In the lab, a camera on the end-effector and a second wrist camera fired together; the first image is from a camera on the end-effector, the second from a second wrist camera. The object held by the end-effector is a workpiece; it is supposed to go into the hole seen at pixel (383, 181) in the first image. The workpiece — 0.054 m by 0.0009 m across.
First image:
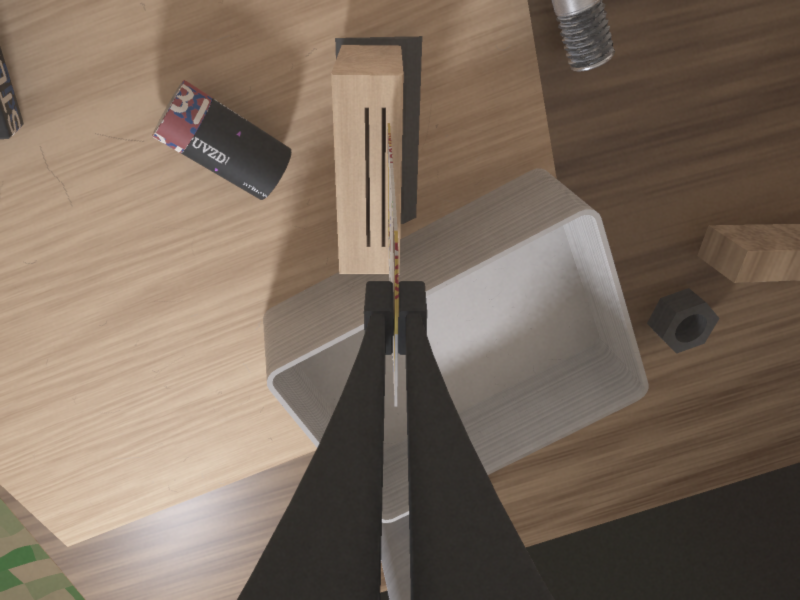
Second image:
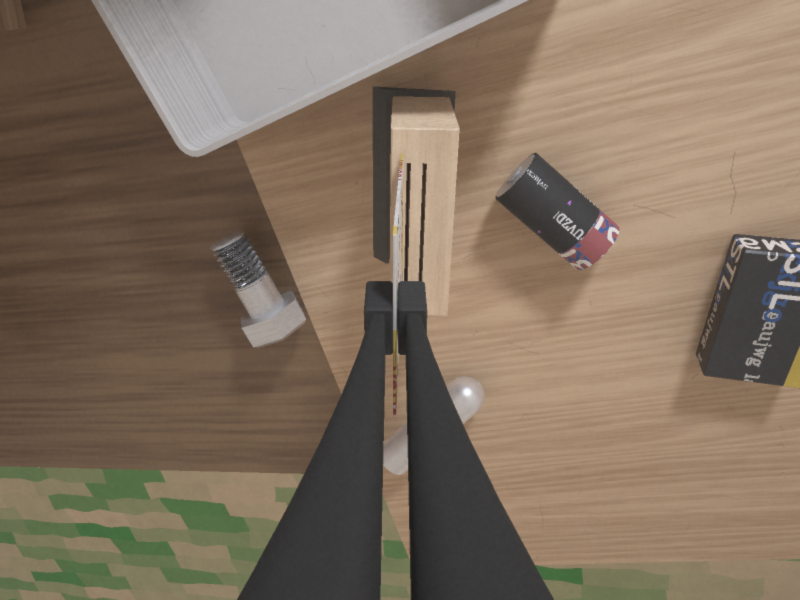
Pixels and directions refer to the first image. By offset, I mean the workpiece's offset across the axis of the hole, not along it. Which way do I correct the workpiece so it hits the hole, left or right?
left
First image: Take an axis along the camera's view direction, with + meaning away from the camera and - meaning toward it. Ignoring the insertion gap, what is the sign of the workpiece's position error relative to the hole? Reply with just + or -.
+
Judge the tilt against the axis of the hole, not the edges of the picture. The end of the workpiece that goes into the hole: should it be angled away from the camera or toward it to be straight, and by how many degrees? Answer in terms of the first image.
Away from the camera, 3°
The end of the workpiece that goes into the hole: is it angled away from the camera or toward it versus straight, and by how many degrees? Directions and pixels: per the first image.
Toward the camera, 3°
